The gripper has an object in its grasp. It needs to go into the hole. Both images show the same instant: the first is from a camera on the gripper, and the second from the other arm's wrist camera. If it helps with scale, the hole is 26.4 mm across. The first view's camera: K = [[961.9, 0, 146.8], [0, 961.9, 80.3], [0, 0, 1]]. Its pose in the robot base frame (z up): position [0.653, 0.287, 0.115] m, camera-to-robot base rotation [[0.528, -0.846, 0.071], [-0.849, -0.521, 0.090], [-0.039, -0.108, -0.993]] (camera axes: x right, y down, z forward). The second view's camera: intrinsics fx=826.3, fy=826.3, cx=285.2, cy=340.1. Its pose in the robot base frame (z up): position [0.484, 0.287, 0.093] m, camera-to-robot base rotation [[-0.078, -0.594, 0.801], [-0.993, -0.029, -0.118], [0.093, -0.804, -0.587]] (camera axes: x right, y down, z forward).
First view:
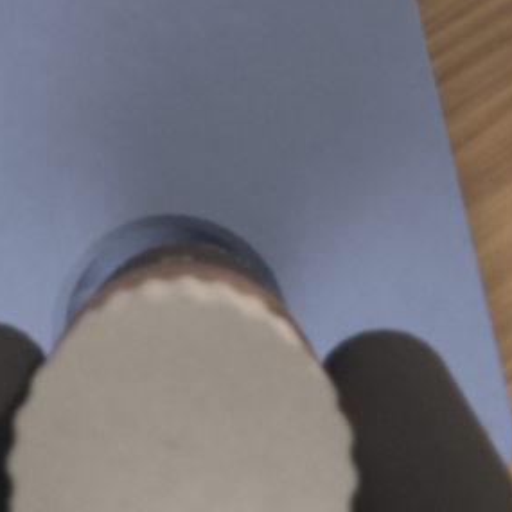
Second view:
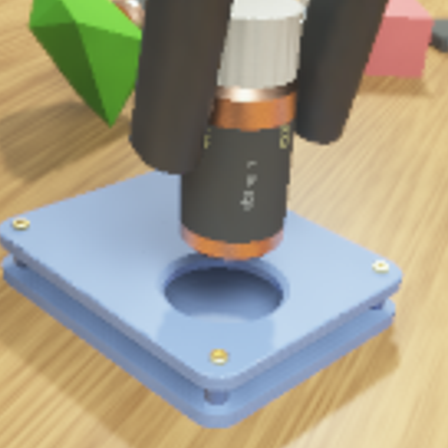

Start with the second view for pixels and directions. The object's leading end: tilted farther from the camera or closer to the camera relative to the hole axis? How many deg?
0°
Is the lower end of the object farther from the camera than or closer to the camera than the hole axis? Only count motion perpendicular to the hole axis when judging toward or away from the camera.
farther
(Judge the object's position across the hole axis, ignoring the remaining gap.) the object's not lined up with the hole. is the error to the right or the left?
to the right
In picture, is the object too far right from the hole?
Yes
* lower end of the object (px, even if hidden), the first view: (184, 342)
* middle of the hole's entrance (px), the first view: (170, 335)
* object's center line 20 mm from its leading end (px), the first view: (183, 377)
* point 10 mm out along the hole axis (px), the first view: (169, 349)
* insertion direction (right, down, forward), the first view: [0.04, 0.11, 0.99]
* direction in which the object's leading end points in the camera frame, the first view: [0.04, 0.11, 0.99]
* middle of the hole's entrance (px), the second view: (224, 284)
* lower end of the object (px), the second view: (231, 239)
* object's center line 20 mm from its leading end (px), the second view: (236, 152)
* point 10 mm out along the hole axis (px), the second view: (226, 244)
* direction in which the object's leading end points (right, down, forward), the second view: [-0.09, 0.80, 0.59]
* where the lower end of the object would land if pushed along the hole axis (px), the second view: (228, 280)
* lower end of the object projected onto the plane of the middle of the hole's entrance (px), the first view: (184, 328)
